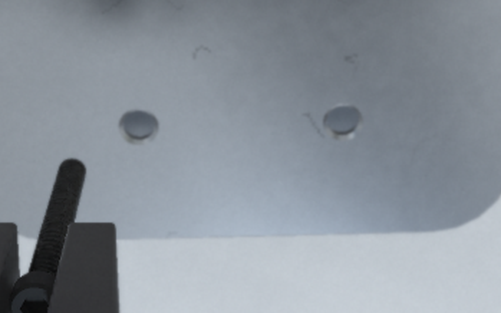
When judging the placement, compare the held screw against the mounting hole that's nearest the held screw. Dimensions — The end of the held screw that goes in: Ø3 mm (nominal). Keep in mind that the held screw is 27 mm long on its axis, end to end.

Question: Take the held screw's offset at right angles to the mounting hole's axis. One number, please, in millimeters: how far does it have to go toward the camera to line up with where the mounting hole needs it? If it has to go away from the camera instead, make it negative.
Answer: -5 mm

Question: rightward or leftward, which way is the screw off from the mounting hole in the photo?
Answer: leftward
